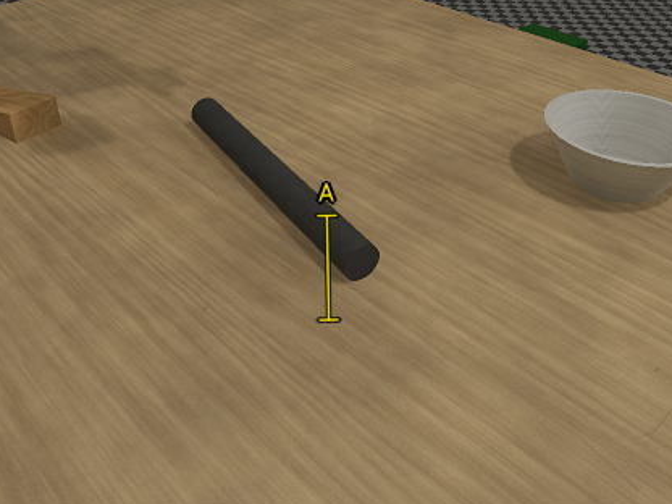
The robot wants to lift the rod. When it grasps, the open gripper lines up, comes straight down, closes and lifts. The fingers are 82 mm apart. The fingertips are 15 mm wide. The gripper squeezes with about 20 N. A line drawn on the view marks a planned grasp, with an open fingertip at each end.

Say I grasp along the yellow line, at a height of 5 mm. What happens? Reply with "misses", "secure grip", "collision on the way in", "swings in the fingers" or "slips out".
collision on the way in
